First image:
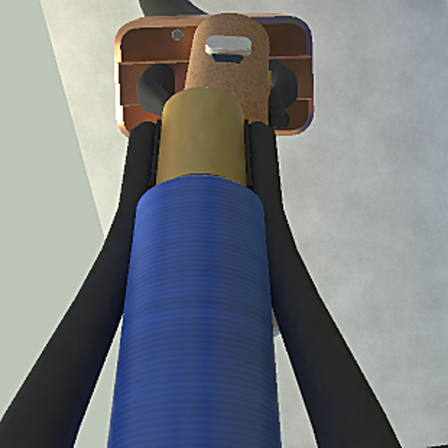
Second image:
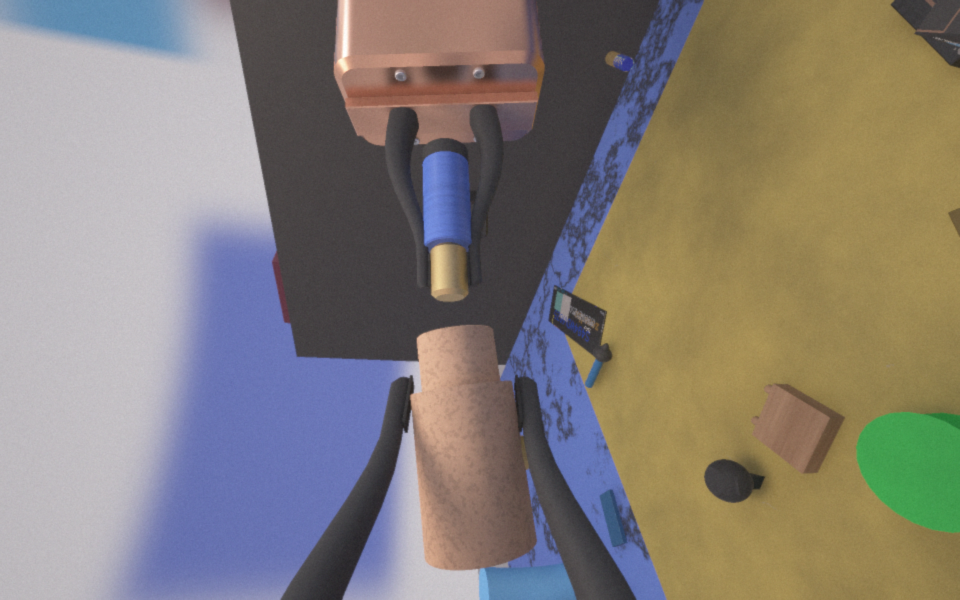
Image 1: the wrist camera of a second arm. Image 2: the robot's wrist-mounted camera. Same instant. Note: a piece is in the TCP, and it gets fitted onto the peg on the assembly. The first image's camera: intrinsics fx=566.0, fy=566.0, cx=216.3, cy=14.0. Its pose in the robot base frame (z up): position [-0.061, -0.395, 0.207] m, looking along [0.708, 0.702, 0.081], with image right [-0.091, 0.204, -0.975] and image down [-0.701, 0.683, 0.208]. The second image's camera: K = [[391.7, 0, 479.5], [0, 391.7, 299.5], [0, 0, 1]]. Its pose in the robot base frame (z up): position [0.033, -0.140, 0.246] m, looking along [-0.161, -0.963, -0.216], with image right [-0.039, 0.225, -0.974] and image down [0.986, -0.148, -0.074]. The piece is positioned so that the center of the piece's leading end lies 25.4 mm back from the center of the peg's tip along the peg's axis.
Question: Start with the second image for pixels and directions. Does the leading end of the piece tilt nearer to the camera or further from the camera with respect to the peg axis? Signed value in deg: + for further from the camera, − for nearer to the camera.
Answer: 0
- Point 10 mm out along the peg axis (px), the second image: (451, 320)
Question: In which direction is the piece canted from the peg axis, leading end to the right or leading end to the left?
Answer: Left
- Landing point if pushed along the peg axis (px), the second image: (451, 250)
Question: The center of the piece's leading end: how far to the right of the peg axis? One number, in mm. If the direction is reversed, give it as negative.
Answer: 1.2
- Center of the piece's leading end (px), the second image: (455, 334)
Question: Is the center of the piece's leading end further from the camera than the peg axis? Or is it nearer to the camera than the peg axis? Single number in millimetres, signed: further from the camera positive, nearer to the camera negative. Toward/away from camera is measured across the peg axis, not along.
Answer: -51.6
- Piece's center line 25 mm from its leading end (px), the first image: (225, 99)
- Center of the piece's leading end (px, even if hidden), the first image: (219, 162)
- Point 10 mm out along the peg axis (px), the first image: (204, 72)
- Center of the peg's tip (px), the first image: (203, 108)
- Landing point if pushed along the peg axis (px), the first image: (220, 245)
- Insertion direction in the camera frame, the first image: [0.00, 0.62, -0.78]
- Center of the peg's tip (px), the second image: (450, 297)
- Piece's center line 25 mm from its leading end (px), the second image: (466, 426)
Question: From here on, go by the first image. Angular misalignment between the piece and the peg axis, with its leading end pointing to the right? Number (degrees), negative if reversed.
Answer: -5
